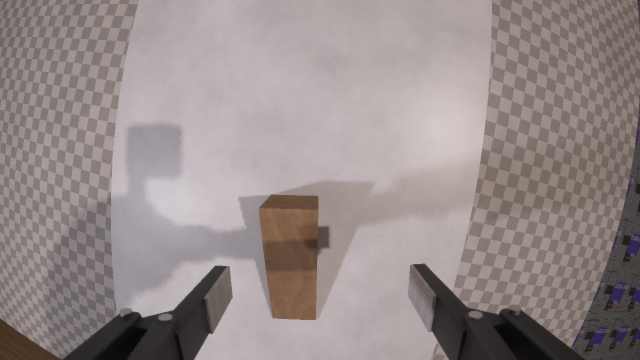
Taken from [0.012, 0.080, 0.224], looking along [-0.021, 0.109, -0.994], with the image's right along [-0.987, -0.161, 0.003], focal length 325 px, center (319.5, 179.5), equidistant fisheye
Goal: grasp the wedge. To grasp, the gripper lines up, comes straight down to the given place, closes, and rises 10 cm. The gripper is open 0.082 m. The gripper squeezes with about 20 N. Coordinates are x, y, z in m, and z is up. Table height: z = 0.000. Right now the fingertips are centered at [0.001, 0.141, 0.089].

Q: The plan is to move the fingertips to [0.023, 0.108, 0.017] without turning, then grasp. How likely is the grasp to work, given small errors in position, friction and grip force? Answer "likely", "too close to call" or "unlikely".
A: unlikely

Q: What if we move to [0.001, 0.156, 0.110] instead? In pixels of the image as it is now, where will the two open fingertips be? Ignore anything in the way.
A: [217, 331] and [412, 331]

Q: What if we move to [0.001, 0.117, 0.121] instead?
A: [213, 258] and [447, 255]
